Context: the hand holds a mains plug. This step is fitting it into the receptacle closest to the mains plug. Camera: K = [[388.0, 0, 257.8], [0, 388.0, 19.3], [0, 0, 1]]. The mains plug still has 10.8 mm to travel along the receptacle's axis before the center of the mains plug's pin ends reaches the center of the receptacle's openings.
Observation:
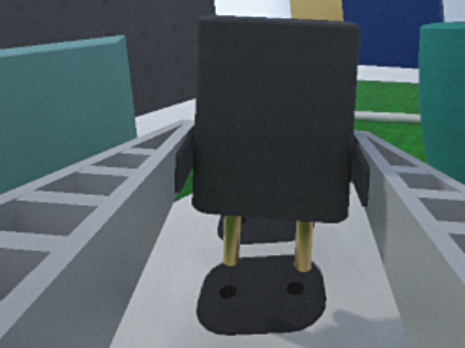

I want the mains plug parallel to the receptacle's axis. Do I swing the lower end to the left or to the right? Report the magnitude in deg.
8° right

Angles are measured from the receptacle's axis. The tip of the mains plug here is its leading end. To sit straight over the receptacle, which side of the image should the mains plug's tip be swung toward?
Right

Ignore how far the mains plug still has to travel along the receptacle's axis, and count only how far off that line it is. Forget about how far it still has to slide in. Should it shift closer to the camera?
No

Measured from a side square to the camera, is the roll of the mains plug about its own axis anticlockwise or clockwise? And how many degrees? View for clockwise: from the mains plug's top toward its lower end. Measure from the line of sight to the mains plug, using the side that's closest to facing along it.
0°

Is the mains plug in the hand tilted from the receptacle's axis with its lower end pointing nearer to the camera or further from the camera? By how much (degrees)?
1° further

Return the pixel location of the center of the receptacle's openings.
[261, 290]

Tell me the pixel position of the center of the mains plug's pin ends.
[266, 264]

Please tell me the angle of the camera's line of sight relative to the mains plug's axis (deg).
54

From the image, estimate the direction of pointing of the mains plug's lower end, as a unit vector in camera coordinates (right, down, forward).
[-0.05, 1.00, 0.06]

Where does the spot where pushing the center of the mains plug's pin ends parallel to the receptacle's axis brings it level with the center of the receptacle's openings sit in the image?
[270, 303]

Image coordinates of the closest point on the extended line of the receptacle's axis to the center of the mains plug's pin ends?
[257, 253]

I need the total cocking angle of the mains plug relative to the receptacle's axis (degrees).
8
